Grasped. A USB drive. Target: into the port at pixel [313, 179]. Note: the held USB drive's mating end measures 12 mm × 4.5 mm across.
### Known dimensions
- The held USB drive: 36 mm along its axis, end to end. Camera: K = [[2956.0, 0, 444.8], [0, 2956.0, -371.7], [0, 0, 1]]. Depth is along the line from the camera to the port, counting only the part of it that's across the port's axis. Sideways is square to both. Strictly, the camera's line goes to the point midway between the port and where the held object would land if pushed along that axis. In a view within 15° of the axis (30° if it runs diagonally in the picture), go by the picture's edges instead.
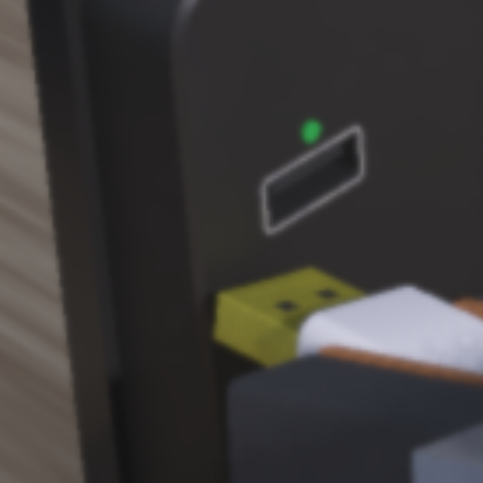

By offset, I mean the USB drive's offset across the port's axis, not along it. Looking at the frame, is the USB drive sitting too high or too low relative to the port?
Too low

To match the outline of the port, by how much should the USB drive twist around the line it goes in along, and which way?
Anticlockwise, 15°.

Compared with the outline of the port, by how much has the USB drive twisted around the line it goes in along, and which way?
Clockwise, 15°.

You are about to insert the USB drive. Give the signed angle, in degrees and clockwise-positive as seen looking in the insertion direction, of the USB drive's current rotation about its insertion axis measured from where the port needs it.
+15°

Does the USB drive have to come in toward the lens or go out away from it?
out

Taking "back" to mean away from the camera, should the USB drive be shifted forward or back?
back

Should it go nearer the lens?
No
